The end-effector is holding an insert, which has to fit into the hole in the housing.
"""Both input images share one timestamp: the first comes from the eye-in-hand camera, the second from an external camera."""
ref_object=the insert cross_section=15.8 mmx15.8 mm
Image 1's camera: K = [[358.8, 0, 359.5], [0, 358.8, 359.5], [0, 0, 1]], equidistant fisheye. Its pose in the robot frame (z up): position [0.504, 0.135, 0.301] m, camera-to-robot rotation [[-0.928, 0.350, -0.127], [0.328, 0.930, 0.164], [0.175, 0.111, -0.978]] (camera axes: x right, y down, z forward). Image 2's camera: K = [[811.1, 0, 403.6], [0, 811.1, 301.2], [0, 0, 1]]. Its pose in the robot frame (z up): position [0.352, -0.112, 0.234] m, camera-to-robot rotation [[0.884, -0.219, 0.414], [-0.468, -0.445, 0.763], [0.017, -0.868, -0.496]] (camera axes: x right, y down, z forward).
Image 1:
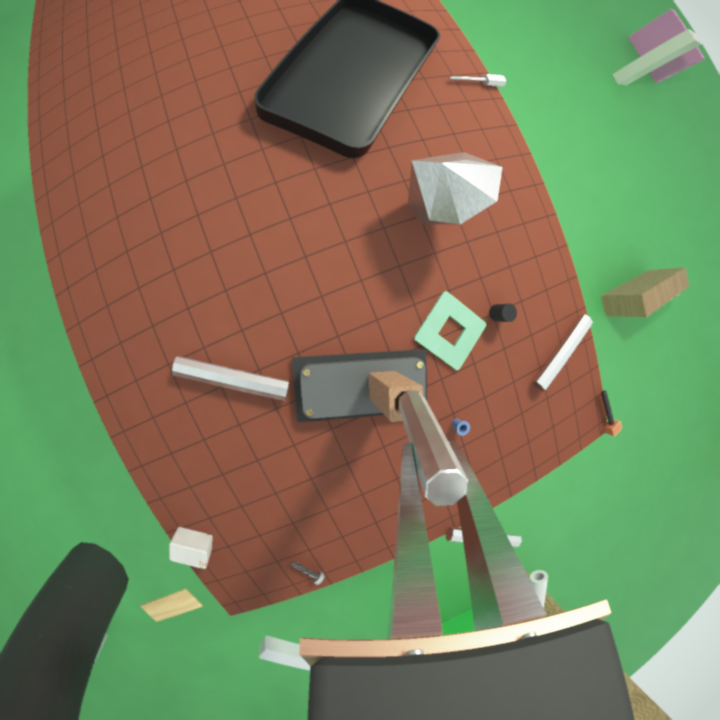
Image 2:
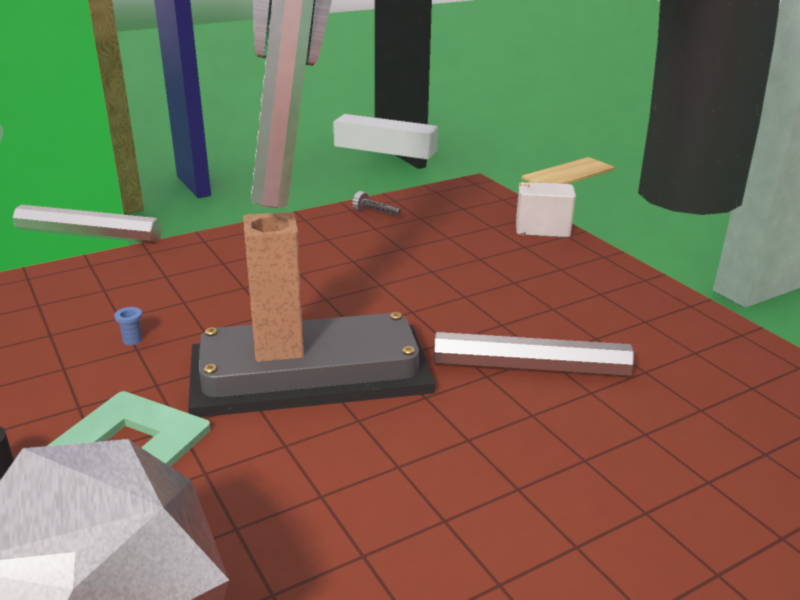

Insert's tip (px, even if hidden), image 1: [411, 402]
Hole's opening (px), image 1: [406, 403]
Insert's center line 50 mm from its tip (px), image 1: [425, 435]
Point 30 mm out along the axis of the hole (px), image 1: [422, 415]
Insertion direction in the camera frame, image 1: [-0.18, -0.11, 0.98]
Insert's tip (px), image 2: [269, 202]
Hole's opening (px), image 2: [270, 223]
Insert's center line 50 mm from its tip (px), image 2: [282, 86]
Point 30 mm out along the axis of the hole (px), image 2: [265, 159]
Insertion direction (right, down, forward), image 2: [-0.02, 0.87, 0.50]
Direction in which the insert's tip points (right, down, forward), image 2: [-0.17, 0.91, 0.37]
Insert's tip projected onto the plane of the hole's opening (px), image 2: [270, 226]
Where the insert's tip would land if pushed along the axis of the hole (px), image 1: [406, 398]
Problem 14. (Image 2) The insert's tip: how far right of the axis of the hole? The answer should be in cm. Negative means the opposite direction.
0.03
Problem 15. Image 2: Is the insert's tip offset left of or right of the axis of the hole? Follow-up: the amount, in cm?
Right, 0.03 cm
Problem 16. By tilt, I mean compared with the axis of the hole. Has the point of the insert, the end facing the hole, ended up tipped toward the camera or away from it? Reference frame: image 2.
Toward the camera
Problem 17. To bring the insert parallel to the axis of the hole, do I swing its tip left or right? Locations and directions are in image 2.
Right
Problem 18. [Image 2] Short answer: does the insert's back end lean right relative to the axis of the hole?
Yes
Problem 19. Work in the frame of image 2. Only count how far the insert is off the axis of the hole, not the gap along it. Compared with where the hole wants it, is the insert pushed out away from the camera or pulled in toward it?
Pulled in
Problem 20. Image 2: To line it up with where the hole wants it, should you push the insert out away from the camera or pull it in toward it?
Push out
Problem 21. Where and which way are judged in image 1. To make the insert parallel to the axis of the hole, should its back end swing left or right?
Right
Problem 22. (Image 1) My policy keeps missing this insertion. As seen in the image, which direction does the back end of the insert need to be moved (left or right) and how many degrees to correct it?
Right, 10 degrees
